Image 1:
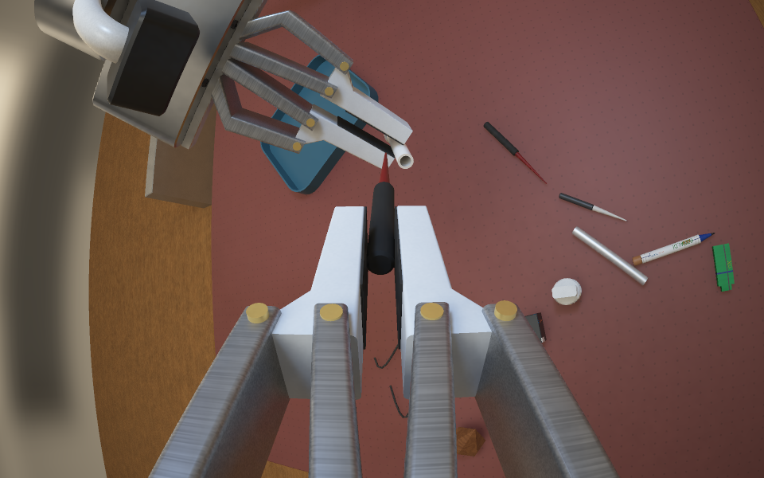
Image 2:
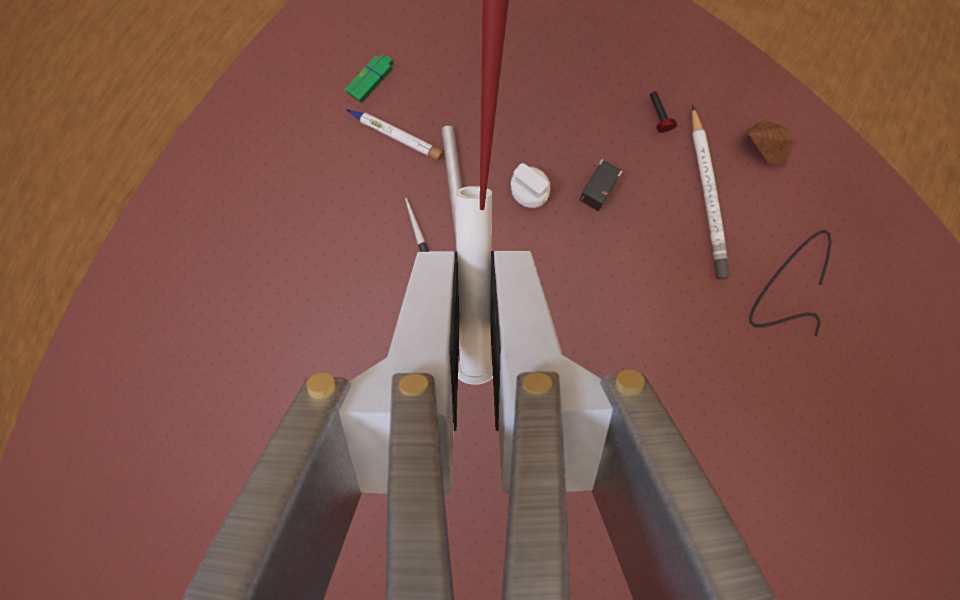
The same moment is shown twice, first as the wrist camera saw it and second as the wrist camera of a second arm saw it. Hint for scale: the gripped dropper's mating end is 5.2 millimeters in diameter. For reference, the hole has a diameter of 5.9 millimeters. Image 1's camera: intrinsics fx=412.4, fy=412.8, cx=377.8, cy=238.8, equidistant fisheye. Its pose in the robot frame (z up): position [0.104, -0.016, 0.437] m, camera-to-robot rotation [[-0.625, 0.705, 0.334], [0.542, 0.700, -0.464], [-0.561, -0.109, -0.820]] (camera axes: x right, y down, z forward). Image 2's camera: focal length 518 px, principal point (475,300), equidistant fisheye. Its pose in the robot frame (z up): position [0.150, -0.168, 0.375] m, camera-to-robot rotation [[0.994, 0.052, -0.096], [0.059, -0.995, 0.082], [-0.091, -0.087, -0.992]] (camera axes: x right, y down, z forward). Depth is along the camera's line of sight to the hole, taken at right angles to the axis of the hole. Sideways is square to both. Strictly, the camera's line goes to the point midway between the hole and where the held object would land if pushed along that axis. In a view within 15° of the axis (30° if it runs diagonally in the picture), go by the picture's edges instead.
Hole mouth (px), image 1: (405,161)
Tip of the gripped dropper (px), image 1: (385,153)
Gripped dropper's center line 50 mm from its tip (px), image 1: (383,190)
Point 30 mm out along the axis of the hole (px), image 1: (415,182)
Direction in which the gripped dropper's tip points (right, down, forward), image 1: [0.03, -0.48, 0.87]
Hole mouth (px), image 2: (473,192)
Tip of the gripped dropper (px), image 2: (481,209)
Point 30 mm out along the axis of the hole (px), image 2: (472,60)
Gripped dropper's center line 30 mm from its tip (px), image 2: (491,67)
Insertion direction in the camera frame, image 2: [0.01, 0.84, 0.54]
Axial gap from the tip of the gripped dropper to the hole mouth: 0.0 cm
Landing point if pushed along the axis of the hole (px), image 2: (482,211)
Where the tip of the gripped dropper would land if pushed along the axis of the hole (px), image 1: (385,153)
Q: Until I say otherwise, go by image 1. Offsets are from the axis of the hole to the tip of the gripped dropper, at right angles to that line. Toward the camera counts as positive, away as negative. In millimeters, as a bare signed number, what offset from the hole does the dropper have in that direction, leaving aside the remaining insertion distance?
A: 8
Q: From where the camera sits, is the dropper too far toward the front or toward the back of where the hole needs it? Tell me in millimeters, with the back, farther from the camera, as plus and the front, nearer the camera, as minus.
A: -8 mm
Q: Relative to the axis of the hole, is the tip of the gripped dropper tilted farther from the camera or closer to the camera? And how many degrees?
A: Farther, 3 deg
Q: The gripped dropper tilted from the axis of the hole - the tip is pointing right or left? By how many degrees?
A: Right, 6 deg
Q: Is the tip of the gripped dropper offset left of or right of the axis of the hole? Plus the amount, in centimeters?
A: Left, 0.8 cm
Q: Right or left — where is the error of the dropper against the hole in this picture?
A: Left
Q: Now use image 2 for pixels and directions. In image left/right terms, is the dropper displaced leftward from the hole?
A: No
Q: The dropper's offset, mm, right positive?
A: 2 mm
